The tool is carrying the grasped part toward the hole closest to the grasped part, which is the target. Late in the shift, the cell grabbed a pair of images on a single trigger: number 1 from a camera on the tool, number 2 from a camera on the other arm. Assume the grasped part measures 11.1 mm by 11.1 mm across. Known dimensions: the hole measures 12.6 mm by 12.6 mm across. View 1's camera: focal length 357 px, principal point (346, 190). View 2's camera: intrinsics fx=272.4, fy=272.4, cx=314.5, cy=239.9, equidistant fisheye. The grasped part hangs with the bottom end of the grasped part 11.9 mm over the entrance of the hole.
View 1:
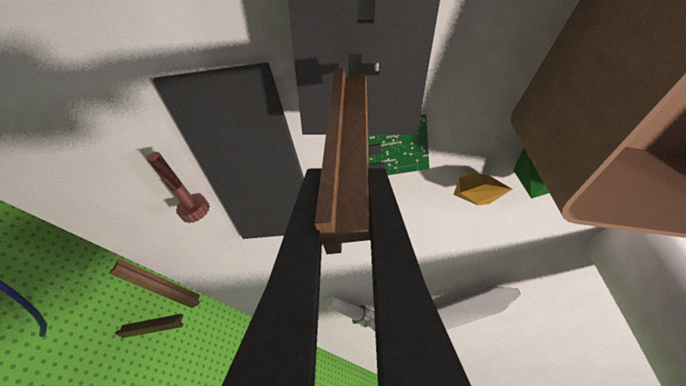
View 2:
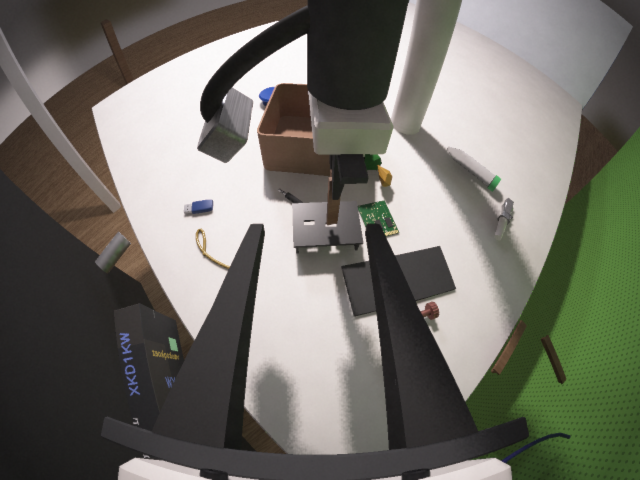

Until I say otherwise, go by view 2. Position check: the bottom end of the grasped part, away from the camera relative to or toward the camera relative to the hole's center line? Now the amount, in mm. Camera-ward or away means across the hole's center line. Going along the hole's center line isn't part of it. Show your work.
View 2: tip at (330, 220), hole at (330, 221)
View 1: tip at (351, 80), hole at (363, 69)
Let g be the gap along the axis, d the offset away from view 2's camera, and s the offset to the right in view 2
s ≈ -0.3 mm
In view 2 it looks 1.5 mm out along the axis: 0.52 g + 0.86 d = 1.5
In view 1 it looks -5.0 mm across the axis (right is positive): 0.95 d - 0.31 s = -5.0
Solving: g = 11.8 mm, d = -5.4 mm
Answer: 5.4 mm toward
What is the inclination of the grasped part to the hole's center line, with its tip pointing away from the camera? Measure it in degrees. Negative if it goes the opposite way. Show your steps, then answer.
If it were straight, the grasped part would be seen about 31° from end-on
It's seen about 29° from end-on
Its rear end leans 31 - 29 = 2° toward the camera, so its tip points away from the camera
Answer: 2
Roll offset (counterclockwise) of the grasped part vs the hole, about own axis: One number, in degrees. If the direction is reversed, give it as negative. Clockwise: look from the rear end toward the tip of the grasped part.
11
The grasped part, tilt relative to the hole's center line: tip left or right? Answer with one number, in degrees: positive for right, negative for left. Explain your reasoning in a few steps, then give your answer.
Tip at (330, 220)
30 mm back along its center line: (332, 204)
If it were straight, that would be at (333, 203)
The difference has a component of 0.9 px left
At about 1.05 px/mm, that's 0.9 / 1.05 = 0.9 mm
Its rear end leans asin(0.9 / 30) = 2° that way, so its tip points right
Answer: 2
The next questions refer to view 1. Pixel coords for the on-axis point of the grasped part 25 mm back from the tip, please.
(349, 115)
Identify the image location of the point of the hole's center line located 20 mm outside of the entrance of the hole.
(365, 95)
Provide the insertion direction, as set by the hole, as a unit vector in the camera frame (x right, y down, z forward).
[0.00, -0.71, 0.70]
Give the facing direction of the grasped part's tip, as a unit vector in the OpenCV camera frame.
[0.03, -0.69, 0.73]
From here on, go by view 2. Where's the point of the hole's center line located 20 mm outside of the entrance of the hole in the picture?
(332, 211)
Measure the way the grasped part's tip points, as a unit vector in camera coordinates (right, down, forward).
[0.01, 0.42, 0.91]
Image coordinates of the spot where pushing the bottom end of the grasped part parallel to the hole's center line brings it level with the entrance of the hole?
(330, 225)
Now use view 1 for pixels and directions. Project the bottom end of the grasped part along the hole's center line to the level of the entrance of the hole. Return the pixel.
(351, 65)
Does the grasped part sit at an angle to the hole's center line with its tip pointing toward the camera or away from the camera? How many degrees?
2° away
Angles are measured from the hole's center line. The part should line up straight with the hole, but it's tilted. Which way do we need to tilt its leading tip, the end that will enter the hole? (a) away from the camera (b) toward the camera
b
